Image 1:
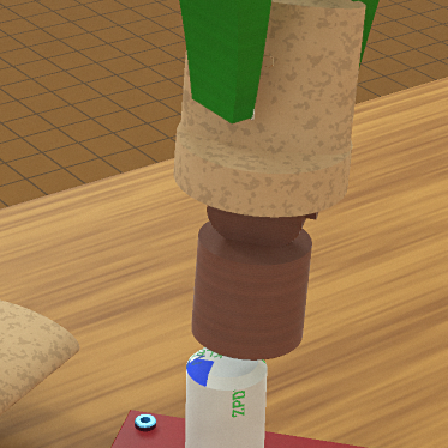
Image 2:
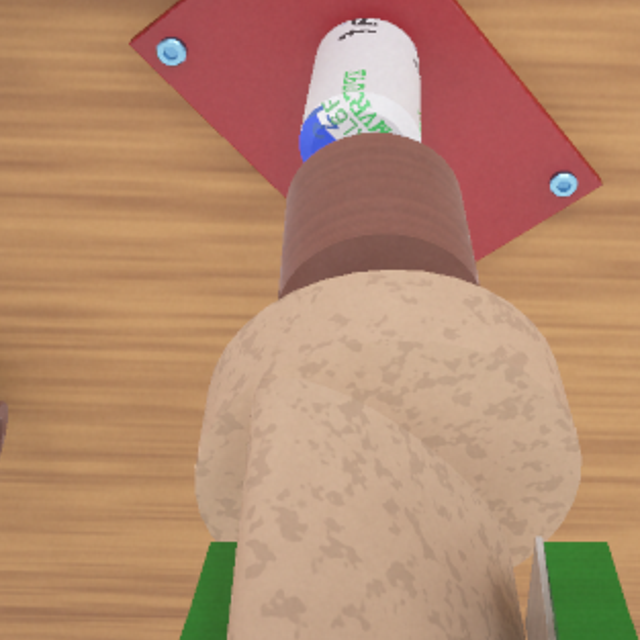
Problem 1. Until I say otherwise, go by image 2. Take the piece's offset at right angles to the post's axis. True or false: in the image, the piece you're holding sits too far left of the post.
False

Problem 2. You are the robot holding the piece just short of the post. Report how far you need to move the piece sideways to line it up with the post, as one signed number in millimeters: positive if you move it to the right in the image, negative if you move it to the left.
-3 mm

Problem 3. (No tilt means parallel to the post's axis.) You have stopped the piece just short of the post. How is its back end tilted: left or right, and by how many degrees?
Right, 4°

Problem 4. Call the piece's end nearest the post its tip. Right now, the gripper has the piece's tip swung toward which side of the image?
Left

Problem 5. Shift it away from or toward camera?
Toward
